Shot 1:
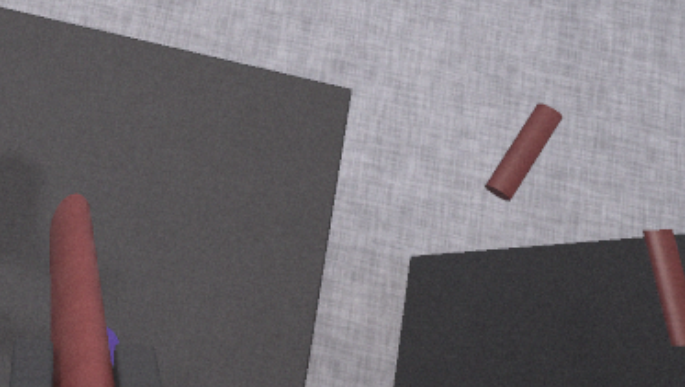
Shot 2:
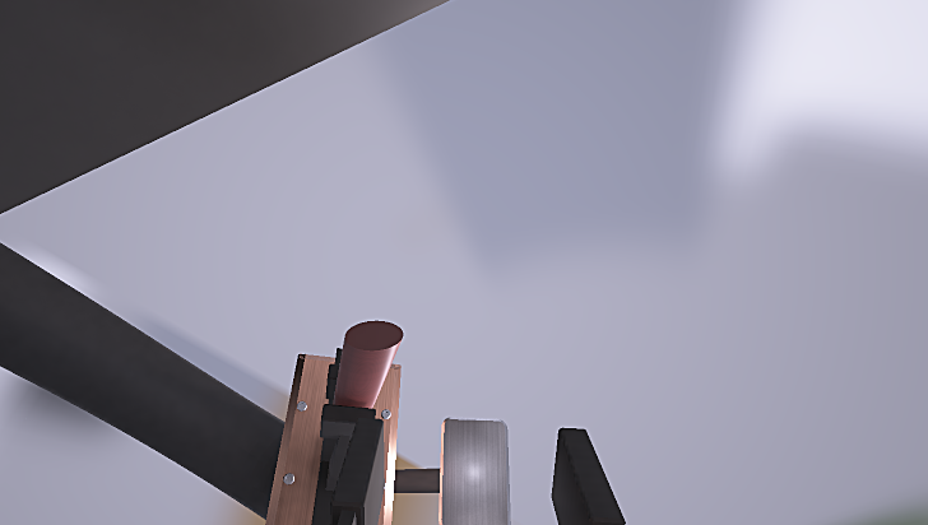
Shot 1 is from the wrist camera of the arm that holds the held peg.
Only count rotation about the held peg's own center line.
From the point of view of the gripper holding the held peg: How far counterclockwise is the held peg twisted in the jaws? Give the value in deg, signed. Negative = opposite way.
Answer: -12
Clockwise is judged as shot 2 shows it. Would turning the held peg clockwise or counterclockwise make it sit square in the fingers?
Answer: Clockwise
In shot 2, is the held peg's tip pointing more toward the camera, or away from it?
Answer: Toward
